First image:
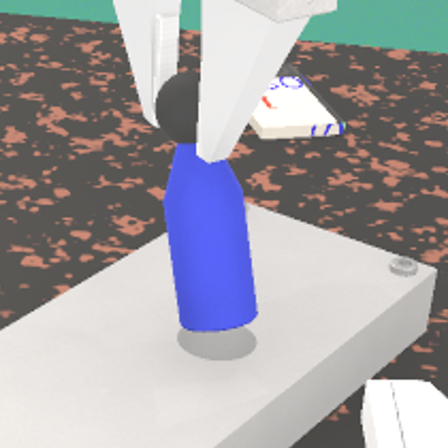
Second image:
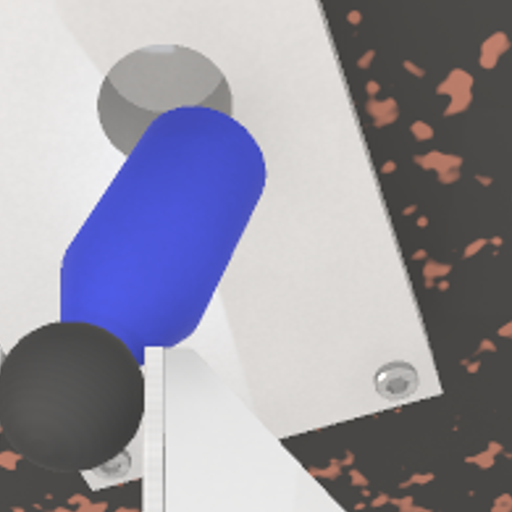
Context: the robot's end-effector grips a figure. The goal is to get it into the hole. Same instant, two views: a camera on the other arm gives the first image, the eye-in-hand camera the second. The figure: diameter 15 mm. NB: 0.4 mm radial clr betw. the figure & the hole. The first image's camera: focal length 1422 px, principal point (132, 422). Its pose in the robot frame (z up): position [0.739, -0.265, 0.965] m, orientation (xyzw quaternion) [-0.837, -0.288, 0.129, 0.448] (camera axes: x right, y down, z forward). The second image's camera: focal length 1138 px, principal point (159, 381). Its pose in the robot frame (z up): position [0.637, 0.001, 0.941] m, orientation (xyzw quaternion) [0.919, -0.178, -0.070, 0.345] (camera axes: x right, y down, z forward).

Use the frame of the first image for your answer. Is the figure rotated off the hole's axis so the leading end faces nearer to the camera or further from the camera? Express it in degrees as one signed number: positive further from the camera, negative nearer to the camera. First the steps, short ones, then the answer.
If it were straight, the figure would be seen about 60° from end-on
It's seen about 74° from end-on
Its rear end leans 74 - 60 = 14° further from the camera, so its leading end points nearer to the camera
Answer: -14

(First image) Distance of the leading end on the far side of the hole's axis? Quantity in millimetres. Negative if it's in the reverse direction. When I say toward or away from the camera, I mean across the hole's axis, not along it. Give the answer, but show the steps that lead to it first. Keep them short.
The first image: leading end at (219, 320), hole at (216, 339)
The second image: leading end at (203, 164), hole at (165, 108)
Let g be the gap along the axis, d the offset away from the first image's camera, and s the offset to the right in the first image
s ≈ 0.1 mm
In the first image it looks 3.6 mm out along the axis: 0.86 g + 0.51 d = 3.6
In the second image it looks 6.2 mm out along the axis: 0.47 g - 0.53 d - 0.71 s = 6.2
Solving: g = 7.3 mm, d = -5.3 mm
Answer: -5.3

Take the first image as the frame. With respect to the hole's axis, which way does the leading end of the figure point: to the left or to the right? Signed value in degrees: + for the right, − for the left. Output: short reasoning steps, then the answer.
Leading end at (219, 320)
30 mm back along its center line: (199, 166)
If it were straight, that would be at (231, 177)
The difference has a component of 34.0 px to the left
At about 5.48 px/mm, that's 34.0 / 5.48 = 6.2 mm
Its rear end leans asin(6.2 / 30) = 12° that way, so its leading end points to the right
Answer: 12
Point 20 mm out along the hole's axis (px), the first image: (224, 249)
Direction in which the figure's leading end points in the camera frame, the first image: [0.14, 0.93, 0.33]
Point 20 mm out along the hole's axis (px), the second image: (164, 200)
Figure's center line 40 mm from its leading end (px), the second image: (72, 392)
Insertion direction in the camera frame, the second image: [0.01, -0.66, 0.75]
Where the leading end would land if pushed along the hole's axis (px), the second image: (201, 131)
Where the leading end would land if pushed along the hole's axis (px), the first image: (216, 353)

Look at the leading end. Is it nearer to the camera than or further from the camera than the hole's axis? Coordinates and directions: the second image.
Further

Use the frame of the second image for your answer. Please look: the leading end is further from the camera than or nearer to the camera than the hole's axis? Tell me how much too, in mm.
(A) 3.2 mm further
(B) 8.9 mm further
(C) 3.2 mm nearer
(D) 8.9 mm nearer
A

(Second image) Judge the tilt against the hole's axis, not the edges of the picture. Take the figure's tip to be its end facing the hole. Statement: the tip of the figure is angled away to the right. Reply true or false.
true

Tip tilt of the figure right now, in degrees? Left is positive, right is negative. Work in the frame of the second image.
-18°
